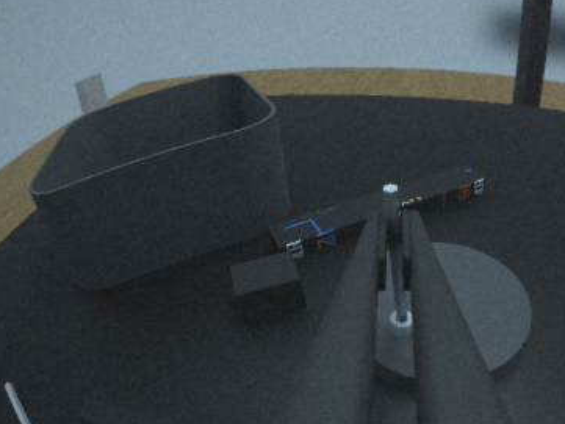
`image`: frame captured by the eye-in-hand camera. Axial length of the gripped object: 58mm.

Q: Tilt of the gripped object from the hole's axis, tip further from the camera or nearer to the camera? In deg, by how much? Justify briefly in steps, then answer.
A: Tip at (401, 312)
50 mm back along its center line: (392, 209)
If it were straight, that would be at (403, 208)
The difference has a component of 0.5 px nearer to the camera
At about 1.7 px/mm, that's 0.5 / 1.7 = 0.3 mm
Its upper end leans asin(0.3 / 50) = 0° that way
=> 0°
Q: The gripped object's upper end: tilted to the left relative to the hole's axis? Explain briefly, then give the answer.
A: Tip at (401, 312)
50 mm back along its center line: (392, 209)
If it were straight, that would be at (403, 208)
The difference has a component of 11.6 px to the left
At about 3.1 px/mm, that's 11.6 / 3.1 = 3.7 mm
Its upper end leans asin(3.7 / 50) = 4° that way, so its tip points to the right
=> yes
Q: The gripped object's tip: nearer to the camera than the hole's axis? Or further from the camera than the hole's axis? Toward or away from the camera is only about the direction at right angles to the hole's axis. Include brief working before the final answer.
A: Tip at (401, 312), hole at (401, 317)
Gap along the axis ≈ 1.9 mm
Pushed straight in, it lands at (401, 315)
Its miss has a component of 2.6 px further from the camera
Scale that way ≈ 1.84 px/mm
Offset = 2.6 / 1.84 = 1.4 mm
=> further
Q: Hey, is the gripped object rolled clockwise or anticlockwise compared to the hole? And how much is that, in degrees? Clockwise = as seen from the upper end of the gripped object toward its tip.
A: Hard to tell from this view: probably between 23° clockwise and 15° anticlockwise. A closer look or another angle would help.
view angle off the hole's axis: 41°
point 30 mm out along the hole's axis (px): (403, 262)
